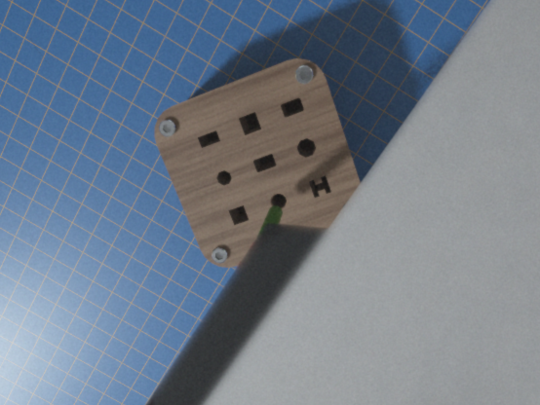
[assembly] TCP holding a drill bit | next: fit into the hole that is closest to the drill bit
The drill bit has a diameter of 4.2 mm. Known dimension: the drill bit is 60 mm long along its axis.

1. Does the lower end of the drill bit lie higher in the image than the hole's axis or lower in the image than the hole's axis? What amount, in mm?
1.5 mm lower
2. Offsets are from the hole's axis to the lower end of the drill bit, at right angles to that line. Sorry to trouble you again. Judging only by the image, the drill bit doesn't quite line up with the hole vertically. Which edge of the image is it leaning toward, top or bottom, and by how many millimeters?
Bottom, 1.5 mm
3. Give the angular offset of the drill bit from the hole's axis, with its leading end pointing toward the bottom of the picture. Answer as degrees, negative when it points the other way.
0
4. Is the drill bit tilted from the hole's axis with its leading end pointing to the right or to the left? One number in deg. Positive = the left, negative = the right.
-1
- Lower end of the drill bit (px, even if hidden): x=275, y=212
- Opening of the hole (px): x=278, y=201
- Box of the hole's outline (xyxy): [271, 193, 286, 208]
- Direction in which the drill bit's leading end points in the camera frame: [0.12, -0.31, 0.94]
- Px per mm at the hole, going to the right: 3.2
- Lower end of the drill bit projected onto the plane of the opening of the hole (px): x=277, y=205
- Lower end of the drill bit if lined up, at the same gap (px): x=277, y=207
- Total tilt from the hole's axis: 1°
